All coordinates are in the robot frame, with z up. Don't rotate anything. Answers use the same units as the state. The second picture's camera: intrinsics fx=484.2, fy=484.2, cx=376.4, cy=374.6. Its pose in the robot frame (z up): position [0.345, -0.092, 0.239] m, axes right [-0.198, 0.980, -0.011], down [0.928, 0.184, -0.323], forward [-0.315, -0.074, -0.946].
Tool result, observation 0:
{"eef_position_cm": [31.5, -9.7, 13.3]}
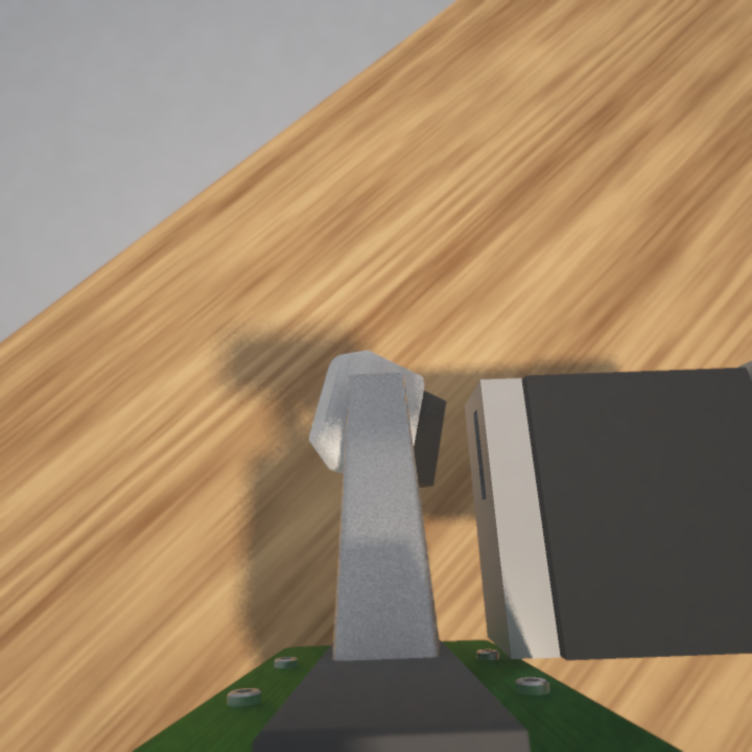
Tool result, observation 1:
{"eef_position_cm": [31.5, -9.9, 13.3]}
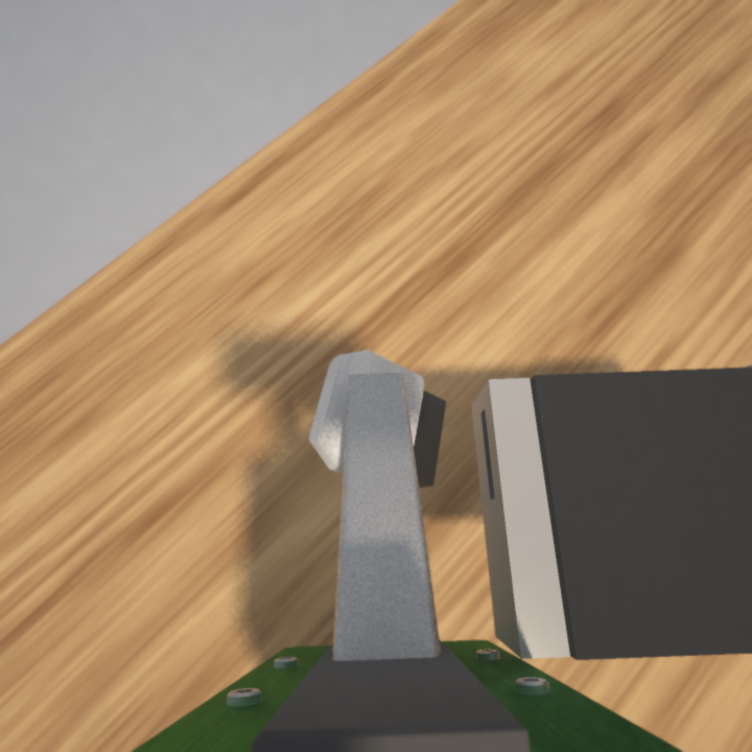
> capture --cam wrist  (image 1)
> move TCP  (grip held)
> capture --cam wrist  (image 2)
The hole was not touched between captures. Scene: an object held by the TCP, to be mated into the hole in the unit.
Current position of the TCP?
[31.5, -9.9, 13.3]
